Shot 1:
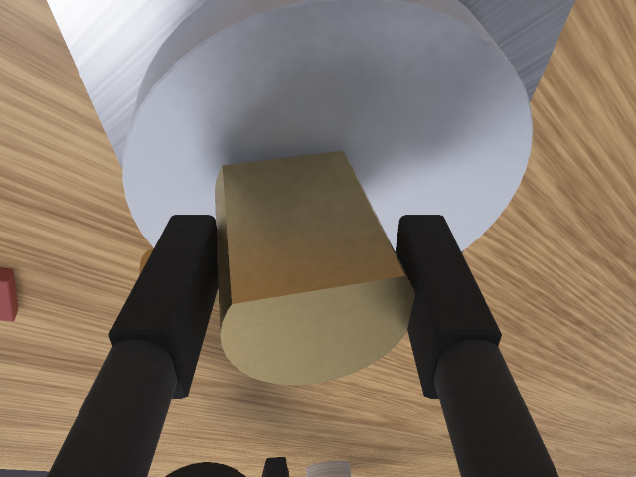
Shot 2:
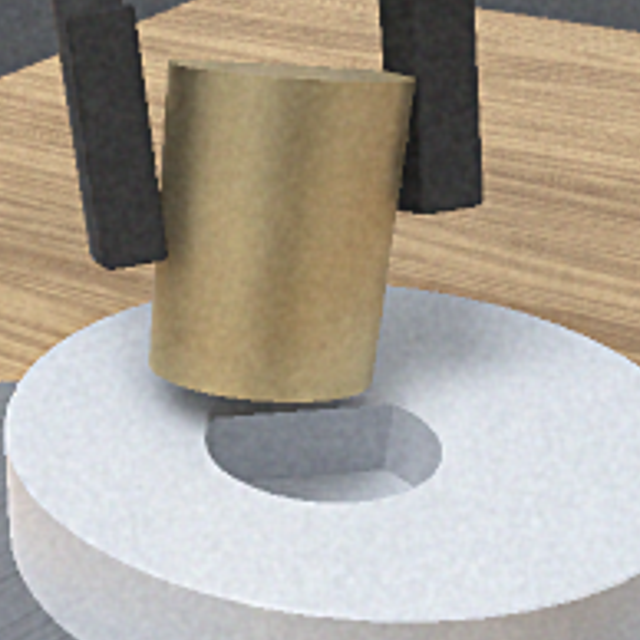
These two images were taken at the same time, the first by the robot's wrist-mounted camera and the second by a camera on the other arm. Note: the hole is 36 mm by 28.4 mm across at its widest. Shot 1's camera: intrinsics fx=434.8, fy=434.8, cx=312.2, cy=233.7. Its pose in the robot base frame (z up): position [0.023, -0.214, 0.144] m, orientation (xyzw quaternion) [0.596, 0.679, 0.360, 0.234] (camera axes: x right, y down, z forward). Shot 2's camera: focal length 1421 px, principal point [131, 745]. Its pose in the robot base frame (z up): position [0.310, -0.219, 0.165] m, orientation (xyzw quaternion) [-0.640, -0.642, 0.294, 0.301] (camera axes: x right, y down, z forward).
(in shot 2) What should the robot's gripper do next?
Tilt the gripped D-shaped peg's back end 11° closer to the camera, pivoting on its leading end. Shift the gripped D-shaped peg 10.7 mm right and 14.0 mm closer to the camera. Then guide it straight in.
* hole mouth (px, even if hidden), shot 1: [308, 221]
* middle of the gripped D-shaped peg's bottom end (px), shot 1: [286, 192]
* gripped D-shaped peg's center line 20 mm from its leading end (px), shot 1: [299, 244]
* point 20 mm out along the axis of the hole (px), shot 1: [316, 278]
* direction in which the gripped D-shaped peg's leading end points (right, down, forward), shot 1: [-0.19, -0.63, 0.75]
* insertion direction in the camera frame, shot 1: [-0.11, -0.77, 0.63]
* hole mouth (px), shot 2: [323, 442]
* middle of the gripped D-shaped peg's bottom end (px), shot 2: [260, 370]
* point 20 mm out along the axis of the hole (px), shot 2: [336, 316]
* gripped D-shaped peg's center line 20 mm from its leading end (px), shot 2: [273, 238]
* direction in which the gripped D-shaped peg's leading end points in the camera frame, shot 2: [-0.06, 0.87, 0.49]
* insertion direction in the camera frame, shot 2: [-0.01, 0.76, 0.65]
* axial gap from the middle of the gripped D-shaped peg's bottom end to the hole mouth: 4.4 mm
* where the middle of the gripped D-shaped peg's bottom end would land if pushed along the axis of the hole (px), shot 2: [258, 396]
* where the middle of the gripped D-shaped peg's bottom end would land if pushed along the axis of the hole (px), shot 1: [284, 180]
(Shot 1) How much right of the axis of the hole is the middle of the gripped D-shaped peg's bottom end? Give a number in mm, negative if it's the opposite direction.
-4.9
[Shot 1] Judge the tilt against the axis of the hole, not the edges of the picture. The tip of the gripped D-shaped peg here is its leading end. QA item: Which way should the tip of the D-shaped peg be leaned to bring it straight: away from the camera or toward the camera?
The tip should be leaned 10° toward the camera.
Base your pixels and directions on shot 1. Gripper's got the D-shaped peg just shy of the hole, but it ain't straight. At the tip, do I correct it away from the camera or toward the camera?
Toward
